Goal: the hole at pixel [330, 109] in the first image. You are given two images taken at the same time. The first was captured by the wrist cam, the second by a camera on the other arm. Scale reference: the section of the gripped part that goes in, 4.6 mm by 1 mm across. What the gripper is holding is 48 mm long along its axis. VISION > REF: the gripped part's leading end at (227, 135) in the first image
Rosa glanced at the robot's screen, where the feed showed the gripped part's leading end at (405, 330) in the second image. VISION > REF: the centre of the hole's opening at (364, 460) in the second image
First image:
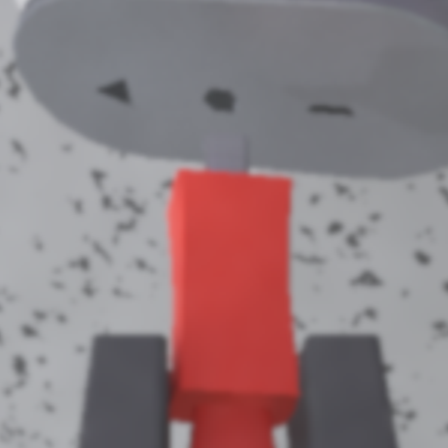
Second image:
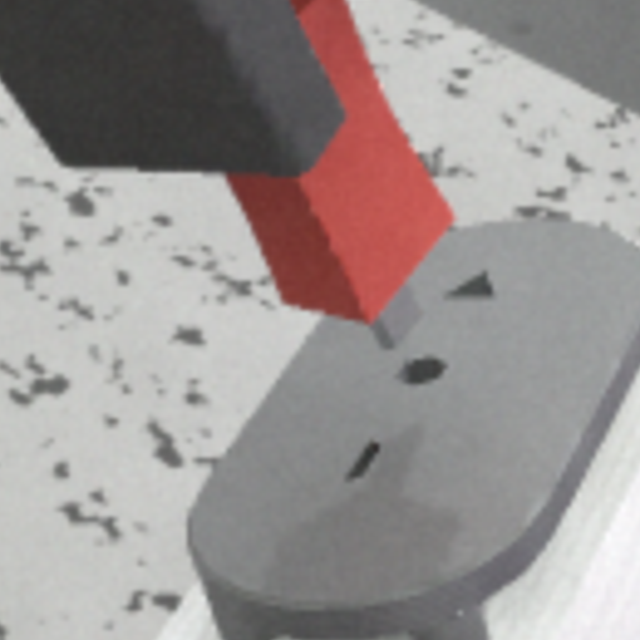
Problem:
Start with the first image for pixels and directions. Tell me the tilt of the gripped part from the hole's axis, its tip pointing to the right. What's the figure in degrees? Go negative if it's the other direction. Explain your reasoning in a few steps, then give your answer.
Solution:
Tip at (227, 135)
30 mm back along its center line: (232, 420)
If it were straight, that would be at (152, 406)
The difference has a component of 80.0 px to the right
At about 11.43 px/mm, that's 80.0 / 11.43 = 7.0 mm
Its tail end leans asin(7.0 / 30) = 13° that way, so its tip points to the left
Answer: -13
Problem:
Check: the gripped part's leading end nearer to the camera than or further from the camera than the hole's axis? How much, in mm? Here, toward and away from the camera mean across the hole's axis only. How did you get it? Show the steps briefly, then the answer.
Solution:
The first image: tip at (227, 135), hole at (330, 109)
The second image: tip at (405, 330), hole at (364, 460)
Let g be the gap along the axis, d the offset away from the first image's camera, and s the offset to the right in the first image
s ≈ -9.4 mm
In the first image it looks 4.4 mm out along the axis: 0.78 g + 0.63 d + 0.03 s = 4.4
In the second image it looks 5.3 mm across the axis (right is positive): -0.72 d - 0.7 s = 5.3
Solving: g = 4.6 mm, d = 1.8 mm
Answer: 1.8 mm further
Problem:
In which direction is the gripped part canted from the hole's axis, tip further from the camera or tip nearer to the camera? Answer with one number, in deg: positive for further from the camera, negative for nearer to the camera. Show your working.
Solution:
If it were straight, the gripped part would be seen about 54° from end-on
It's seen about 55° from end-on
Its tail end leans 55 - 54 = 1° further from the camera, so its tip points nearer to the camera
Answer: -1
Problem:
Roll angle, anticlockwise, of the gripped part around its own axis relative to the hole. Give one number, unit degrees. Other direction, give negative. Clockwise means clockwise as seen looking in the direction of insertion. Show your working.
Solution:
Across its tip, its midline runs from (205, 133) to (249, 137)
Matched to the hole, that would run from (205, 137) to (249, 133)
So it's rolled about 18° clockwise
Answer: -18
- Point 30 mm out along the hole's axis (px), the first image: (271, 377)
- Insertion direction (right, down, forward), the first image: [0.23, -0.87, 0.44]
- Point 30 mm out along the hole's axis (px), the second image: (258, 79)
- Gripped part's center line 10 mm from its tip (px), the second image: (352, 229)
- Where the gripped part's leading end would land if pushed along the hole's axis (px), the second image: (419, 384)
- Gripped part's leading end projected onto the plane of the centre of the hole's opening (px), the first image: (237, 98)
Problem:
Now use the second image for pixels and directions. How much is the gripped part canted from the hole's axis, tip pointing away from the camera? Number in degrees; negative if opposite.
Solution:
9
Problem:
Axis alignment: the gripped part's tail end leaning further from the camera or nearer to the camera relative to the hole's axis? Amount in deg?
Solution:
9° nearer
